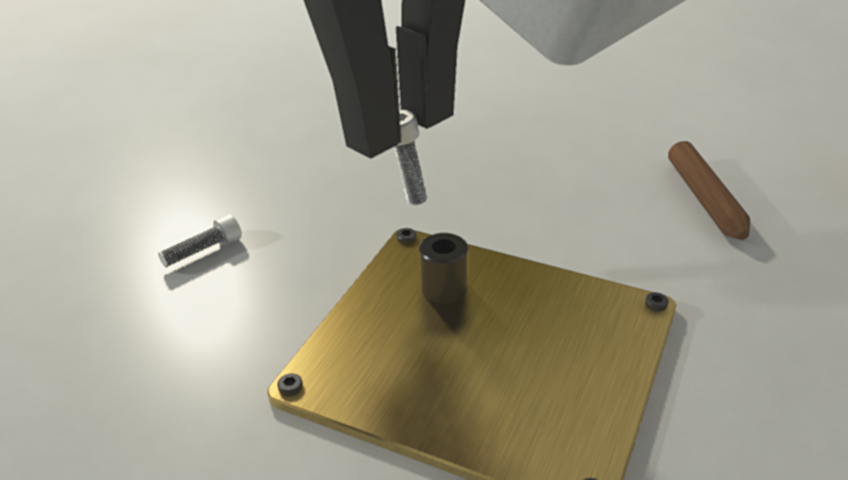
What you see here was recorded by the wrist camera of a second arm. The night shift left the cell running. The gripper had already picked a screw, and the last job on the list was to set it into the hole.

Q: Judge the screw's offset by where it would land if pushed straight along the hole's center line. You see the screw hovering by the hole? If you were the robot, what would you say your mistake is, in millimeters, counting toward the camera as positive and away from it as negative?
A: -6 mm
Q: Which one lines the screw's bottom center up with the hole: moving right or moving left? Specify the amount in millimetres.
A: Right, 7 mm
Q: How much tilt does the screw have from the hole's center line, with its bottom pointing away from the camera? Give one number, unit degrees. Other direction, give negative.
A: -1
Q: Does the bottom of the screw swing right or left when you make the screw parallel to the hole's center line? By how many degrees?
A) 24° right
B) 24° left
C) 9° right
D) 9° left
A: D
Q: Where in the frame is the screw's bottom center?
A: [417, 200]
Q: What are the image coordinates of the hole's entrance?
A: [443, 246]
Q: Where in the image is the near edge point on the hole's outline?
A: [444, 254]
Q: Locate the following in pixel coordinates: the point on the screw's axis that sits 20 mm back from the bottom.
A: [403, 139]
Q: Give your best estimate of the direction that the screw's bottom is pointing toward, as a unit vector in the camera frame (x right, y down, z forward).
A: [0.19, 0.79, 0.58]
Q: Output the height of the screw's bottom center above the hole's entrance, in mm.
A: 12 mm
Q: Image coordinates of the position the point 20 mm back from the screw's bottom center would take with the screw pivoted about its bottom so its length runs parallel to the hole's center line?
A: [415, 138]
